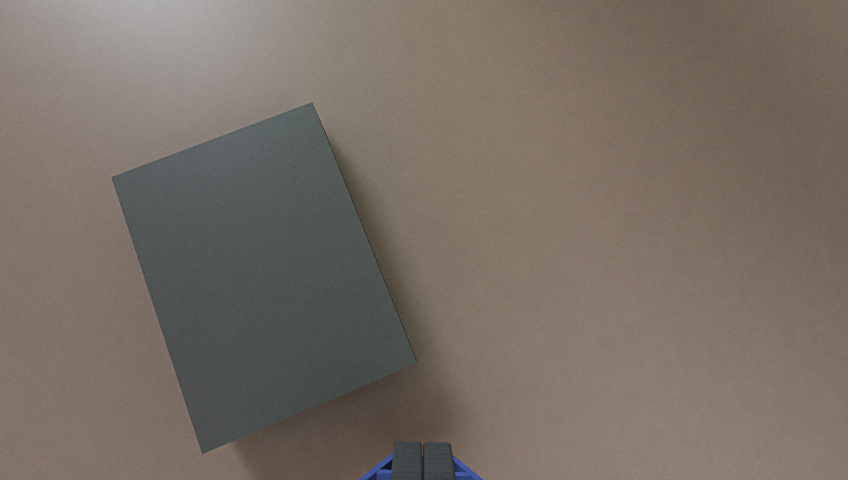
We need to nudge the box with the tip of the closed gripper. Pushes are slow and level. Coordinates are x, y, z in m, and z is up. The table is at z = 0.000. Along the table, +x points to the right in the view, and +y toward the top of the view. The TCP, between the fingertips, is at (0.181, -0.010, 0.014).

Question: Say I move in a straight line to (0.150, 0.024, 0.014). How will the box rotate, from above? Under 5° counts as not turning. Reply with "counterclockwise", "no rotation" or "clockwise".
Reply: no rotation

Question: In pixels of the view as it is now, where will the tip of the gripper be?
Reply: (312, 330)
